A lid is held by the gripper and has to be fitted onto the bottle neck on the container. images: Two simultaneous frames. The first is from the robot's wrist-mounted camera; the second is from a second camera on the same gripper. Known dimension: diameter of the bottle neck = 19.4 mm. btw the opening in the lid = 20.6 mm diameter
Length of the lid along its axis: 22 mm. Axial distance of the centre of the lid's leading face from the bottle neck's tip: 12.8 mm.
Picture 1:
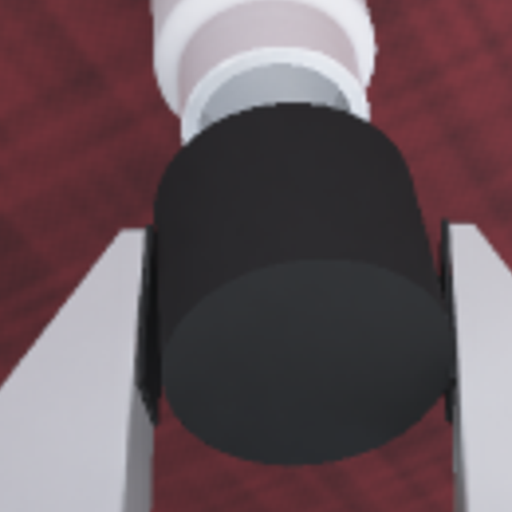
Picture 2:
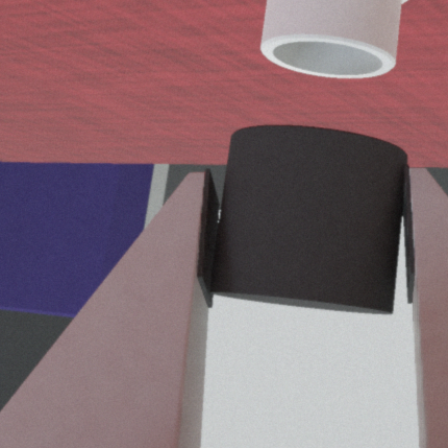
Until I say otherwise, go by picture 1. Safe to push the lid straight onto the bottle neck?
Yes. It's lined up and straight, so guide it straight on.
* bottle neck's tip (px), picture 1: (275, 128)
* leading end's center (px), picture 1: (284, 207)
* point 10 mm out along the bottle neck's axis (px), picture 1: (285, 188)
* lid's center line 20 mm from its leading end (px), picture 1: (307, 355)
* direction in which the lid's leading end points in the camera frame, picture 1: [-0.13, -0.58, 0.80]
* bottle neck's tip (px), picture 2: (327, 59)
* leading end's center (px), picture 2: (319, 146)
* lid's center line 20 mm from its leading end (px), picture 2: (302, 290)
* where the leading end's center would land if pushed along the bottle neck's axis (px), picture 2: (330, 59)
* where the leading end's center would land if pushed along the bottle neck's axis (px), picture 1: (272, 128)
